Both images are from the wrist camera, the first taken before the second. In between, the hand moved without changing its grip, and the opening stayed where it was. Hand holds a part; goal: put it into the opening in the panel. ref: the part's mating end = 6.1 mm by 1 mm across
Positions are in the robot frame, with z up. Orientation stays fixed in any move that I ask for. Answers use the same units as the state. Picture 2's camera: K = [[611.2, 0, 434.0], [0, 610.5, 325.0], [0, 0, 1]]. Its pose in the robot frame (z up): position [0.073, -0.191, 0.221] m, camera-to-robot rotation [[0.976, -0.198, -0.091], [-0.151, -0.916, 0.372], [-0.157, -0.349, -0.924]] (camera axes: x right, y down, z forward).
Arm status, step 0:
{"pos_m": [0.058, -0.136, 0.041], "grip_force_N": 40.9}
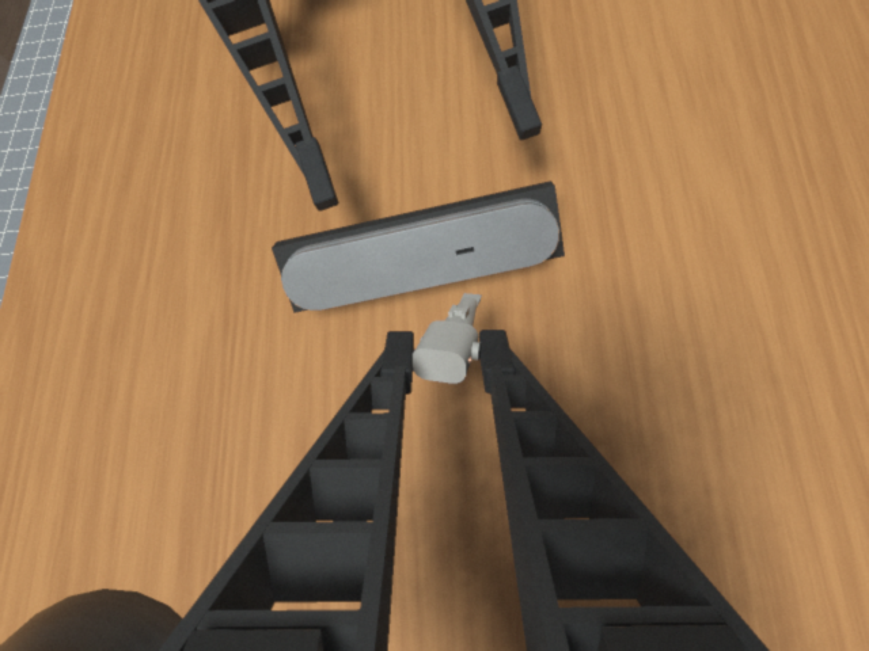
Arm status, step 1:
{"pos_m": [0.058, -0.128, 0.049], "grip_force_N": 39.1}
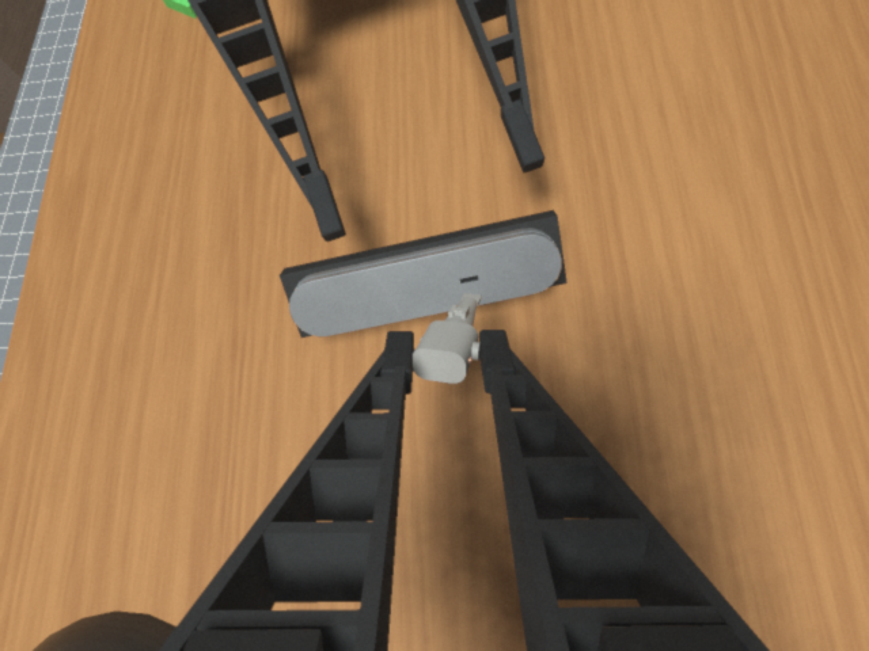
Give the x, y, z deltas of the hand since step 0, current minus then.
[0.000, 0.008, 0.008]
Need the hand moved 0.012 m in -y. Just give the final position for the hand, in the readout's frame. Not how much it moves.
[0.058, -0.140, 0.049]
